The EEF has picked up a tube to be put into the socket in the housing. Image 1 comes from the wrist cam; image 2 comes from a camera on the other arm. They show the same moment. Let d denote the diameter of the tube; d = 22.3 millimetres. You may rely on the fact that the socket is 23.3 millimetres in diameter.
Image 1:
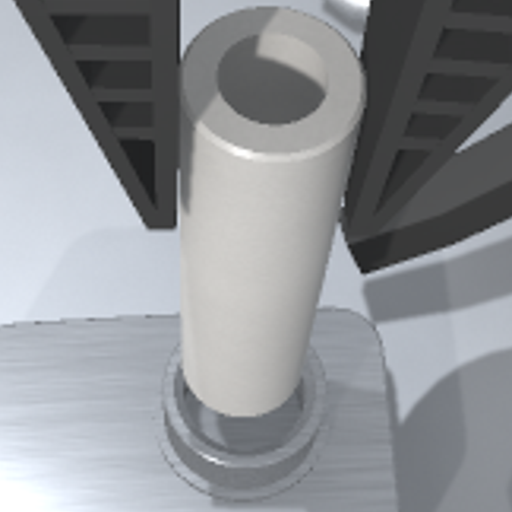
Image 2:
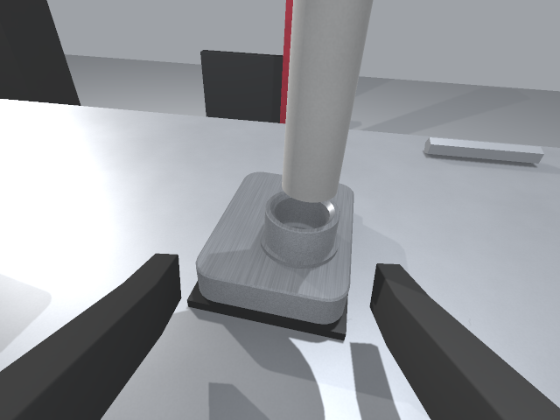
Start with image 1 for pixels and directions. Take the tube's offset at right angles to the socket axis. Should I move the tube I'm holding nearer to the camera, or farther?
I should move it nearer.

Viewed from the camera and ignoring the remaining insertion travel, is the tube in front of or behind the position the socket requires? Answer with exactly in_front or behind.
behind

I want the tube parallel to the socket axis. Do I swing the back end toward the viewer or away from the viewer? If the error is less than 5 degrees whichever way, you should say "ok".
ok

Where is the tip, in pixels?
(242, 359)

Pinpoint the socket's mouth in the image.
(245, 387)

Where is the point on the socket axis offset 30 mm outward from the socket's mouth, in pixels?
(252, 326)

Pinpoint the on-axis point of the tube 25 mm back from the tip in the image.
(248, 303)

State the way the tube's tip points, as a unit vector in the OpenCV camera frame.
[0.00, 0.24, 0.97]

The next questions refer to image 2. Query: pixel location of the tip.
(309, 186)

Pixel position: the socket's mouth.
(302, 208)

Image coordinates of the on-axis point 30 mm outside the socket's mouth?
(310, 141)

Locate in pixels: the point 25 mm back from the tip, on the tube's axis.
(317, 126)

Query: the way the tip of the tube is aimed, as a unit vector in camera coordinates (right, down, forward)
[-0.04, 0.80, 0.61]

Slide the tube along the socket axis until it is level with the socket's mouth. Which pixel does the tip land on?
(306, 208)

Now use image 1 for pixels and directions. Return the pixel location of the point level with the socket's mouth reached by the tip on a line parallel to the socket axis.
(240, 379)
